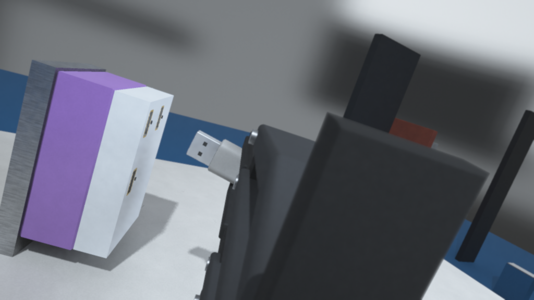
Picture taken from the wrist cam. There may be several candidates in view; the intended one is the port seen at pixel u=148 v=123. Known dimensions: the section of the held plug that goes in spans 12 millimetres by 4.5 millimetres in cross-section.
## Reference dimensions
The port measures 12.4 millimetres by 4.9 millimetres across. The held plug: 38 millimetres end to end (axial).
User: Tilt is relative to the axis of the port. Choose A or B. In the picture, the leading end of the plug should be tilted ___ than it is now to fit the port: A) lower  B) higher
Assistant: A
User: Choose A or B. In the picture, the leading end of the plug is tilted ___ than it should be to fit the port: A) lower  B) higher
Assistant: B
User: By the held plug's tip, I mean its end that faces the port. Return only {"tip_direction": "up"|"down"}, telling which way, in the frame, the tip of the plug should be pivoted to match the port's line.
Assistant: {"tip_direction": "down"}
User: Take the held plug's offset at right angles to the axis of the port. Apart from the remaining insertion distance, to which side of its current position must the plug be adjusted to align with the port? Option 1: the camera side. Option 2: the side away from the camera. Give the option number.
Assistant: 2
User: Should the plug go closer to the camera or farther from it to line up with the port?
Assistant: Farther
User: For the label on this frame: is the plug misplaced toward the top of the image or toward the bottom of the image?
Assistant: Bottom
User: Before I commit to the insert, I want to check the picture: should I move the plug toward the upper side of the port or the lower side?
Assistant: Move it toward the upper side in the picture.
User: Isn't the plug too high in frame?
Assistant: No
